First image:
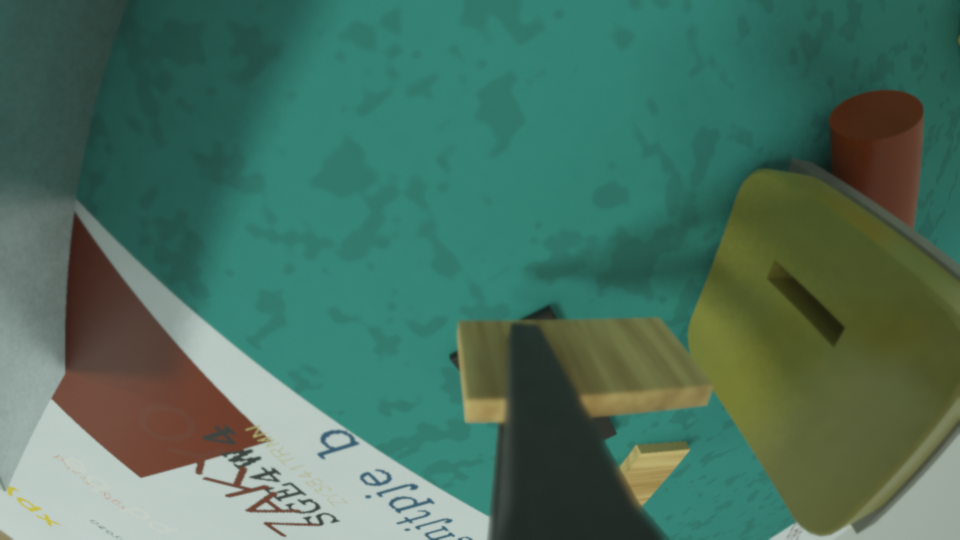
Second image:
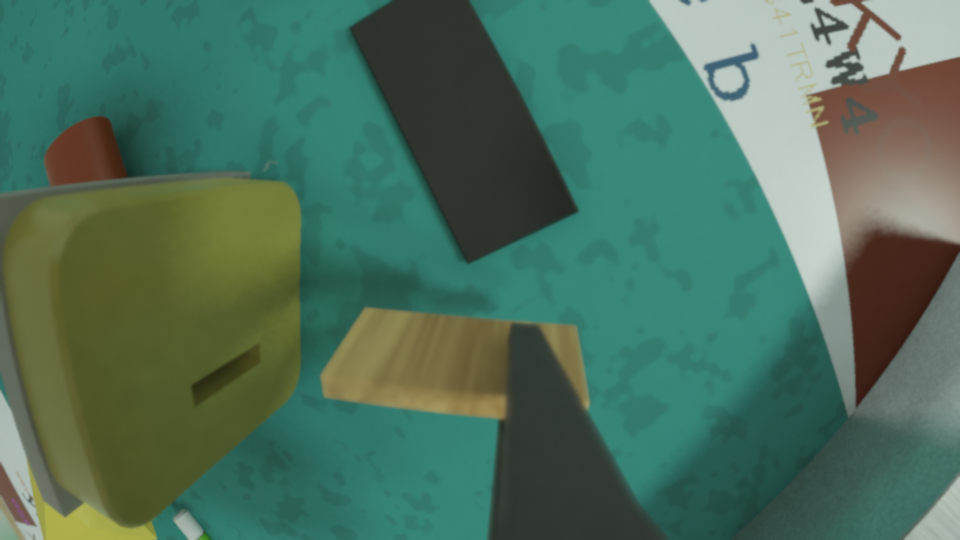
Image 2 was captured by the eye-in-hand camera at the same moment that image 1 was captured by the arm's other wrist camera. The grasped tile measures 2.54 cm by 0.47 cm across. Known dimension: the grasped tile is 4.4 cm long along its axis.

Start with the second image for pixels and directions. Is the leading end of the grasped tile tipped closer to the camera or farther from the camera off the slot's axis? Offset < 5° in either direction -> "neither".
neither

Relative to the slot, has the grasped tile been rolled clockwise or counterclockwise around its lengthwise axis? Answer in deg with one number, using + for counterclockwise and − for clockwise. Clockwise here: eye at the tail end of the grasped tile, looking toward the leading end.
9

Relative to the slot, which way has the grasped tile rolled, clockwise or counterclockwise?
counterclockwise

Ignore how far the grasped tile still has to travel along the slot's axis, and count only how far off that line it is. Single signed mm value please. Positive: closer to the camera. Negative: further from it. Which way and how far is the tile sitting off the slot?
6.2

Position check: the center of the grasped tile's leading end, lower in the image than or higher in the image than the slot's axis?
higher

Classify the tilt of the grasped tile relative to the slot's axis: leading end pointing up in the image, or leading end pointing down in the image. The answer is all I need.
down

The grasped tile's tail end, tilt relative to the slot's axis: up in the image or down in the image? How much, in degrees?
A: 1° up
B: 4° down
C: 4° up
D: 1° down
C

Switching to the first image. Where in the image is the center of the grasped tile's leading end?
(682, 357)

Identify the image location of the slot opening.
(803, 300)

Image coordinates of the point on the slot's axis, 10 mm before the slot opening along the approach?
(774, 303)

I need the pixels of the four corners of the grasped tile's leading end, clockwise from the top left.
(660, 317), (715, 384), (707, 405), (655, 335)

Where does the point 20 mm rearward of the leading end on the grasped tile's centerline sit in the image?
(590, 362)

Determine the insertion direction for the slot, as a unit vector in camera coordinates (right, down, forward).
[0.98, -0.01, 0.20]

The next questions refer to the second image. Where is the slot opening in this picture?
(229, 372)

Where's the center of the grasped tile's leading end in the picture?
(345, 347)

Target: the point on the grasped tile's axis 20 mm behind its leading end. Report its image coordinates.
(448, 359)

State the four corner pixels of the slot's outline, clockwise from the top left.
(191, 385), (259, 342), (260, 362), (194, 407)

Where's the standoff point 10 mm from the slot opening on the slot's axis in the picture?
(264, 383)

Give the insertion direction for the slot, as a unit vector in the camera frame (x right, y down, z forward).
[-0.98, -0.13, 0.14]

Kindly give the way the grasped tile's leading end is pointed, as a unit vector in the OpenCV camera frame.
[-0.99, -0.08, 0.07]

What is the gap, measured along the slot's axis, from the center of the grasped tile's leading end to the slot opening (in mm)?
29.7

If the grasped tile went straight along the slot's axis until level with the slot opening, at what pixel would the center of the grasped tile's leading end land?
(224, 320)

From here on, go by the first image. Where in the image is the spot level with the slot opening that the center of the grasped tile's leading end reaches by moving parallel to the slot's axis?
(781, 345)

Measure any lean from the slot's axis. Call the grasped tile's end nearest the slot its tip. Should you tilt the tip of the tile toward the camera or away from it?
away

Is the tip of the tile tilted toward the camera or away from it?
toward

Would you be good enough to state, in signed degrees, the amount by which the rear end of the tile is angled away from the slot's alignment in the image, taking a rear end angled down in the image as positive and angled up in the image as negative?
-2°

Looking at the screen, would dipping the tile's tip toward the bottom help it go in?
No

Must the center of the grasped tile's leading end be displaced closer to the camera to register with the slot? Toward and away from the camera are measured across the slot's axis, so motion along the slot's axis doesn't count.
yes
